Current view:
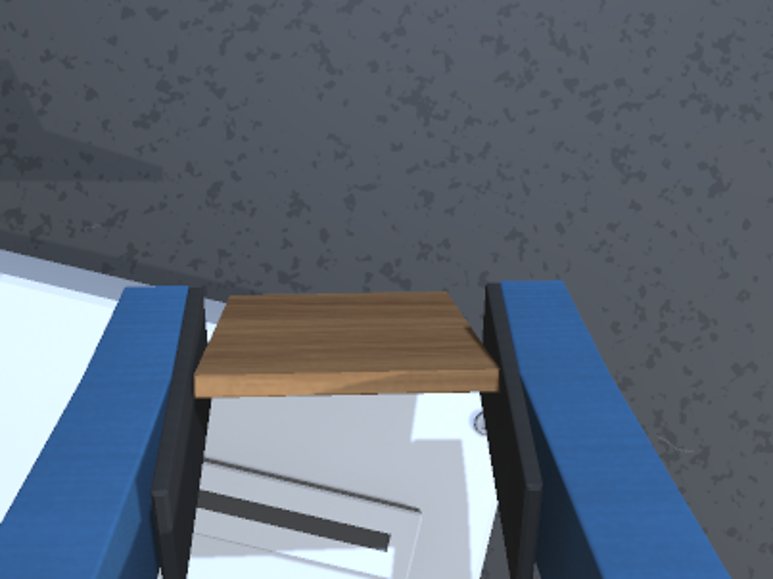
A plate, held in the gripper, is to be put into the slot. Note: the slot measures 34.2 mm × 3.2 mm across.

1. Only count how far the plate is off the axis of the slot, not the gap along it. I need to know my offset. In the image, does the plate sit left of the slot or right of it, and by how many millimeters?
Right of it, 8.1 mm
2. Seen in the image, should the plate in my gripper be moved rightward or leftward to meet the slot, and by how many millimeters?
Leftward, 8.1 mm
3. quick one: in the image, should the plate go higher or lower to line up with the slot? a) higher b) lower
b
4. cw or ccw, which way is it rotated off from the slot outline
ccw
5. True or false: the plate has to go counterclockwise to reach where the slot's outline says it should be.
False.
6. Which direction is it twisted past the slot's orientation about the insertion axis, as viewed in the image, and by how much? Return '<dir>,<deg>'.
counterclockwise,14
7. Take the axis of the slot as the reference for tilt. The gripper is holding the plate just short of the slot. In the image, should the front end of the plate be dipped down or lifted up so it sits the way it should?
down
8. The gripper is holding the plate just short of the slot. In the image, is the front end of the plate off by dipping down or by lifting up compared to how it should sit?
up
